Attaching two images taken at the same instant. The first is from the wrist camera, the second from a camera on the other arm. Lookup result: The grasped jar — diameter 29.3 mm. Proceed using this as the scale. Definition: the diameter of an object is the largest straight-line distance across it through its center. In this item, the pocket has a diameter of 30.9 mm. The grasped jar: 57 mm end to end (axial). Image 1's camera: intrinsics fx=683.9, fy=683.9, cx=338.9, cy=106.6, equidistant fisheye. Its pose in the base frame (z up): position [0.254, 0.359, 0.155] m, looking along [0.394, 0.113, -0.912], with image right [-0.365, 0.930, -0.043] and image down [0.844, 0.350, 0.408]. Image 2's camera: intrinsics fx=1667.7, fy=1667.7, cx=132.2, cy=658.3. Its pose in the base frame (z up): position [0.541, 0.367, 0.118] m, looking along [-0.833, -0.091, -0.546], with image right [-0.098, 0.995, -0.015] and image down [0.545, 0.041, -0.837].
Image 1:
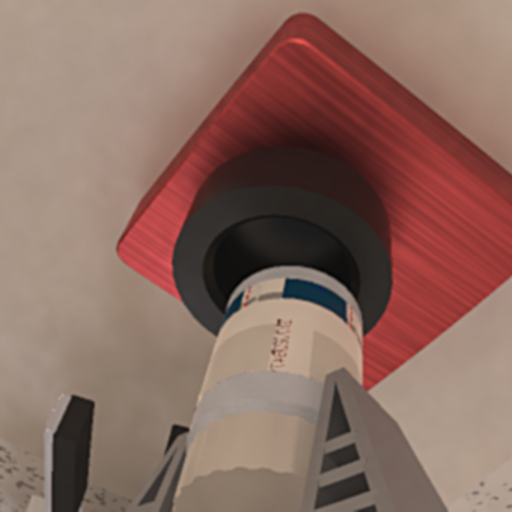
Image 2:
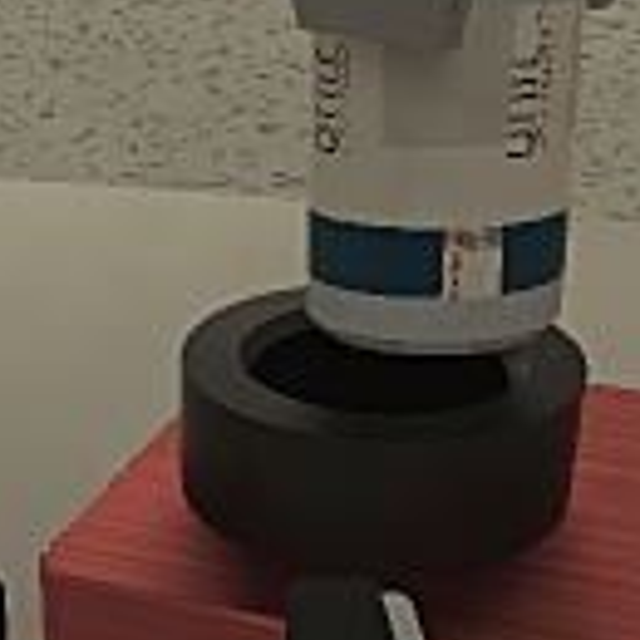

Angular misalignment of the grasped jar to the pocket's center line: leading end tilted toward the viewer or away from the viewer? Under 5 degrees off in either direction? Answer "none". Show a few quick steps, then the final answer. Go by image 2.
Leading end at (431,324)
20 mm back along its center line: (439,148)
If it were straight, that would be at (446,153)
The difference has a component of 6.0 px away from the viewer
At about 2.6 px/mm, that's 6.0 / 2.6 = 2.3 mm
Its back end leans asin(2.3 / 20) = 7° that way, so its leading end points toward the viewer
So: Toward

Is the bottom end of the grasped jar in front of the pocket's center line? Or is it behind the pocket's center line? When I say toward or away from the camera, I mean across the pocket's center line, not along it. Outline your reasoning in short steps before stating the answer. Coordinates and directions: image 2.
Image 2: leading end at (431,324), pocket at (381,354)
Image 1: leading end at (294,319), pocket at (280,281)
Let g be the gap along the axis, d the offset away from image 2's camera, and s the offset to the right in image 2
s ≈ 5.6 mm
In image 2 it looks 3.7 mm out along the axis: 0.92 g + 0.38 d - 0.01 s = 3.7
In image 1 it looks 7.7 mm out along the axis: 0.63 g - 0.75 d + 0.19 s = 7.7
Solving: g = 5.7 mm, d = -4.0 mm
So: In front
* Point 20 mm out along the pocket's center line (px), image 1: (269,343)
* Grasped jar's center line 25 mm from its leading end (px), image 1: (283,393)
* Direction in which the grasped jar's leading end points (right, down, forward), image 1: [0.03, -0.29, 0.96]
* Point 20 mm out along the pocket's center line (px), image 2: (393,191)
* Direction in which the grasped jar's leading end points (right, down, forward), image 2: [0.04, 0.90, 0.44]
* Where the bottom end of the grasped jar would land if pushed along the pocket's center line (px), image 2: (427,369)
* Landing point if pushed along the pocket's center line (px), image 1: (296,302)
